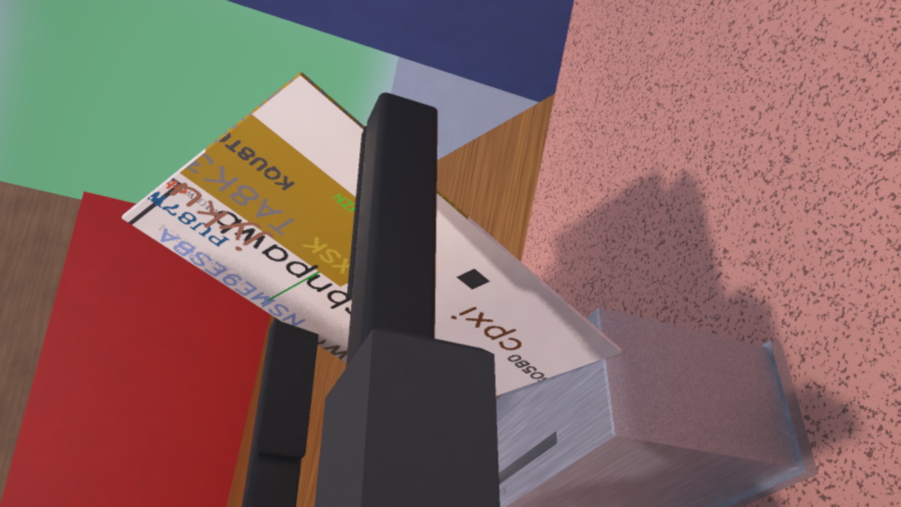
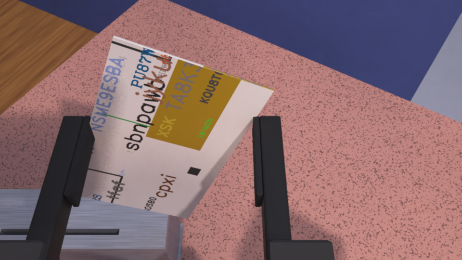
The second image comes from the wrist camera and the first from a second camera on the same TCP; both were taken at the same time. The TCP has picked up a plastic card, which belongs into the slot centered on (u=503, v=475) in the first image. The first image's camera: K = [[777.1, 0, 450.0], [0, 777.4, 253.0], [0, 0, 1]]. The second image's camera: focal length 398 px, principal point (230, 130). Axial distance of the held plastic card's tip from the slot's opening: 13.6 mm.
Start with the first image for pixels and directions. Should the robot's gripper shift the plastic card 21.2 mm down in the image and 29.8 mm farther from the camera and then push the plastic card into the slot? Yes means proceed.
No. Tilt the plastic card's tail end 18° down in the image and 19° farther from the camera, pivoting on its tip. Then make that move, and slide it straight in.
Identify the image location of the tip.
(518, 386)
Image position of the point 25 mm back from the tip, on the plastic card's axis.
(443, 331)
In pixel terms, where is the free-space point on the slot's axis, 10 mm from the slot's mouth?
(468, 470)
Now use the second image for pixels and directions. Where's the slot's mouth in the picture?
(59, 231)
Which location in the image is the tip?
(131, 206)
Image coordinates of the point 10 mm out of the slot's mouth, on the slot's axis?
(52, 223)
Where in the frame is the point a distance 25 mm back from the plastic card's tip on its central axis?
(146, 175)
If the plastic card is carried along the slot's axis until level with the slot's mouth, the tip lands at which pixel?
(137, 218)
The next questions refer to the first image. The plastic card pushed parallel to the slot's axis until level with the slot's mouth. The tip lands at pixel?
(571, 396)
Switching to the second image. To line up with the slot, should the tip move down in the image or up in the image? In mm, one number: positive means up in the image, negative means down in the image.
-6.8
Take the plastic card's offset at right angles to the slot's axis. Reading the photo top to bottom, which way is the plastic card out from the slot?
Toward the top
